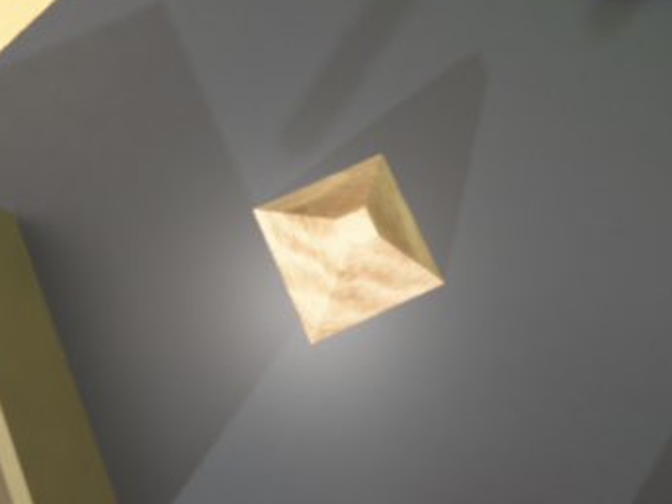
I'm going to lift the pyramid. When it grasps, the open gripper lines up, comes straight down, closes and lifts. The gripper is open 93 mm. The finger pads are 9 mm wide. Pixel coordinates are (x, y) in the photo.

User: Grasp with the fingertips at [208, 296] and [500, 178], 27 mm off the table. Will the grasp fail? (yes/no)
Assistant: no
